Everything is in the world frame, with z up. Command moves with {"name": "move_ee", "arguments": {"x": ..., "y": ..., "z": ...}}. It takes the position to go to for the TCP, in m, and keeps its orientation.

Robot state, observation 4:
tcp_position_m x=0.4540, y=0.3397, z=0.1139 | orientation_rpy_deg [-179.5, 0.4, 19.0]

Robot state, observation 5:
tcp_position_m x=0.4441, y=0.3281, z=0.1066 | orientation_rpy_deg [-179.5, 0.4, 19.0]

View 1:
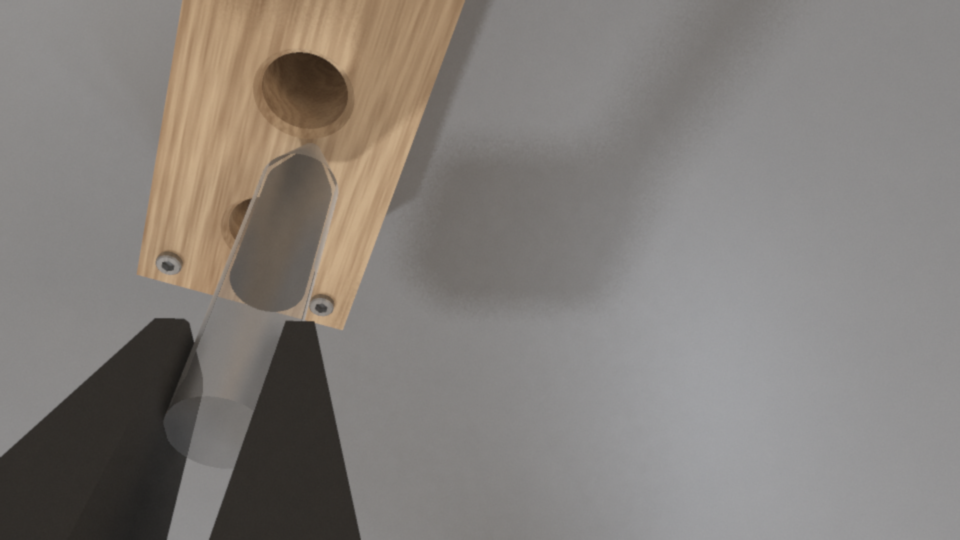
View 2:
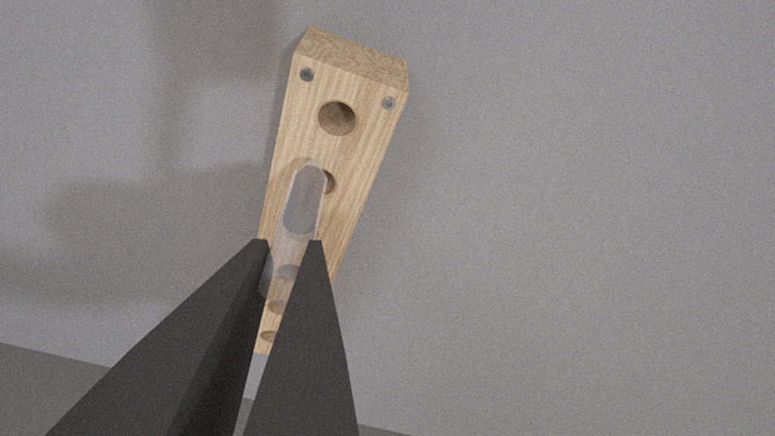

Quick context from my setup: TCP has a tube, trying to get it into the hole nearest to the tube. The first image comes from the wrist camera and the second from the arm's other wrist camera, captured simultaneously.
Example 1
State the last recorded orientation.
[-179.5, 0.4, 19.0]
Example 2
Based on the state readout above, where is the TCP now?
x=0.4441, y=0.3281, z=0.1066
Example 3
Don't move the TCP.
{"name": "move_ee", "arguments": {"x": 0.4441, "y": 0.3281, "z": 0.1066}}
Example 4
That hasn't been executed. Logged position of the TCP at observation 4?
x=0.4540, y=0.3397, z=0.1139
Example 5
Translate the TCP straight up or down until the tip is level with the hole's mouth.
{"name": "move_ee", "arguments": {"x": 0.4441, "y": 0.3281, "z": 0.1064}}
